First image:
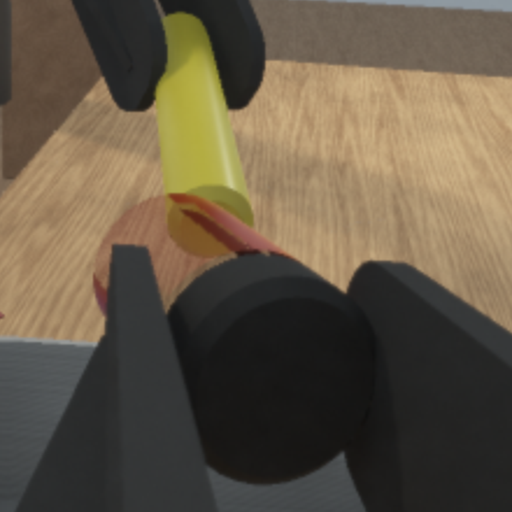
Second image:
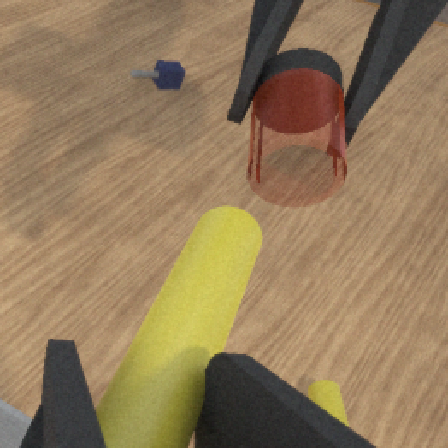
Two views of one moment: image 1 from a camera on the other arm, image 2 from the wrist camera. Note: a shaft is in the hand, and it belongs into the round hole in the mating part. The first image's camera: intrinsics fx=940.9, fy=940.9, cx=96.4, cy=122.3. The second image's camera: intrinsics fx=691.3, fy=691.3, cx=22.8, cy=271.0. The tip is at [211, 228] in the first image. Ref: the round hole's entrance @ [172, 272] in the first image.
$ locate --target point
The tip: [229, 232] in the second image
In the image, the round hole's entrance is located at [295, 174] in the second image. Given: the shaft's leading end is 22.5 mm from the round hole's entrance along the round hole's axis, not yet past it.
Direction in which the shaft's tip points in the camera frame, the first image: [-0.02, 0.44, -0.90]
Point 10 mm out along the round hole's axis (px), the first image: [151, 250]
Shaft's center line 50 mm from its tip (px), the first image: [189, 99]
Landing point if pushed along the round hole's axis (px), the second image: [236, 162]
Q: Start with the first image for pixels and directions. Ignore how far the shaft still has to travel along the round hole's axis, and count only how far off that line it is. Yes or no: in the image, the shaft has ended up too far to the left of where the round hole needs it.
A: No
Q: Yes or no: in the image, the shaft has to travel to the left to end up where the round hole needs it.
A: Yes
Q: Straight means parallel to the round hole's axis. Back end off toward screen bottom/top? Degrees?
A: Toward screen top, 17°
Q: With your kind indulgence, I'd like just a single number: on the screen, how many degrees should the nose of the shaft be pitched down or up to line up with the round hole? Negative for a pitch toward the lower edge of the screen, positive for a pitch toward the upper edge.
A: +17°
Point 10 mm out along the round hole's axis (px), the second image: [295, 204]
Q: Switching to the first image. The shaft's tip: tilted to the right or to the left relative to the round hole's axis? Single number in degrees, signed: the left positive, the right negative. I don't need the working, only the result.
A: 14
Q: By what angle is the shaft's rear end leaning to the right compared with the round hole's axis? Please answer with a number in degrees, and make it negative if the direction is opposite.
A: 14
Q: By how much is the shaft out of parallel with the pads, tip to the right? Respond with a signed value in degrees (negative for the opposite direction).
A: -23
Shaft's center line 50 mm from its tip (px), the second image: [168, 367]
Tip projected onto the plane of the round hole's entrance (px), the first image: [267, 271]
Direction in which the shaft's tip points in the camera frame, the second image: [0.43, -0.48, 0.77]
